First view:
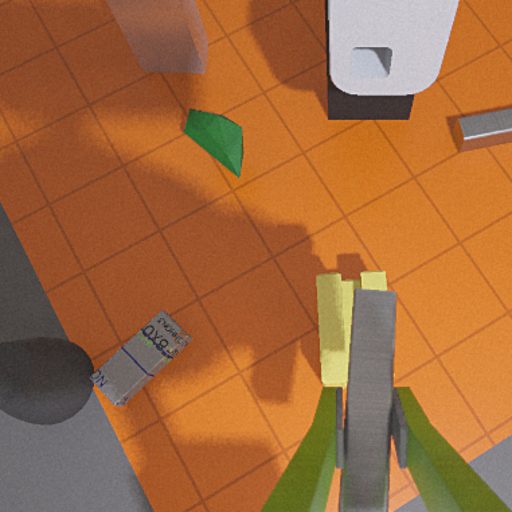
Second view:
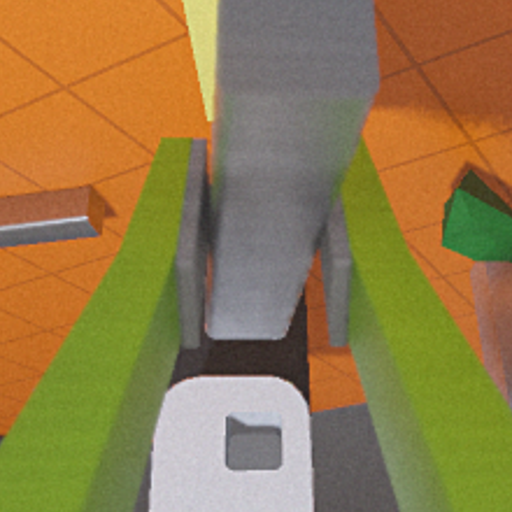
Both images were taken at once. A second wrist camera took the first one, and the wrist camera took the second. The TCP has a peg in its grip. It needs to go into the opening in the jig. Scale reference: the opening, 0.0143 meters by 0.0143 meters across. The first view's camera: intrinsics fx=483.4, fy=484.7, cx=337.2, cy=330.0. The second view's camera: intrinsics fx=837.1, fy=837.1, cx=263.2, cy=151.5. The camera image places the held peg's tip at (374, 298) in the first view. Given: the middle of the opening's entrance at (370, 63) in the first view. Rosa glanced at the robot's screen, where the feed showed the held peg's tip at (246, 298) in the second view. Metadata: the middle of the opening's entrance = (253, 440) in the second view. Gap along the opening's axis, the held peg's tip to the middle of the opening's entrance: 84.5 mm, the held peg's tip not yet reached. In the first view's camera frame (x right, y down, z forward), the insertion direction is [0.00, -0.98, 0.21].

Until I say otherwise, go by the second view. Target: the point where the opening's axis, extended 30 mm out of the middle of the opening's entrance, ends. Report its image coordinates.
(251, 403)
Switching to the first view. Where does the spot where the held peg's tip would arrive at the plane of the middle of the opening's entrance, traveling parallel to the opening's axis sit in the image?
(370, 64)
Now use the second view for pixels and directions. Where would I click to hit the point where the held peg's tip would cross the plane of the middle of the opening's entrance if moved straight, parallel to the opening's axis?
(253, 437)
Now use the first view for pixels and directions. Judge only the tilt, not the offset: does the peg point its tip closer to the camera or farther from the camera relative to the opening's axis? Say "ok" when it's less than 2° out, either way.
Farther
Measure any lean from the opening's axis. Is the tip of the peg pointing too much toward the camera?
No
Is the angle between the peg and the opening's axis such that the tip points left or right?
Right
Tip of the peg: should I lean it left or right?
Left.
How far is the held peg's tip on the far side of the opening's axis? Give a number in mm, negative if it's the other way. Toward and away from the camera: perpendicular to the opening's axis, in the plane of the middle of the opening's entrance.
0.7
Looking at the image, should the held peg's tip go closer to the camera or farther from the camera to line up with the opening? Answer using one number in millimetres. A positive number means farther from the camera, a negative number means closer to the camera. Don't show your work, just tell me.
-0.7
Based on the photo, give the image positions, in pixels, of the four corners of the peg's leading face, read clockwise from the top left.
(353, 288), (397, 291), (392, 307), (352, 304)
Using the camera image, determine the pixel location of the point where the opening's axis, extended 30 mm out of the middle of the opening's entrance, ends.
(371, 140)
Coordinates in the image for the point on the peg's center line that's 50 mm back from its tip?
(364, 463)
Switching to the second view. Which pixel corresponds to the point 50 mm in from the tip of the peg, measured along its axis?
(271, 165)
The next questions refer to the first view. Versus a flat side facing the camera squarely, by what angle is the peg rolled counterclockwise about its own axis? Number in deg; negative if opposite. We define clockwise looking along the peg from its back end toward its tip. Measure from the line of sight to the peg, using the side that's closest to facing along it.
-3.1
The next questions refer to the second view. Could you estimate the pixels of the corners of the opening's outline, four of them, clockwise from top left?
(225, 411), (282, 411), (283, 470), (224, 470)
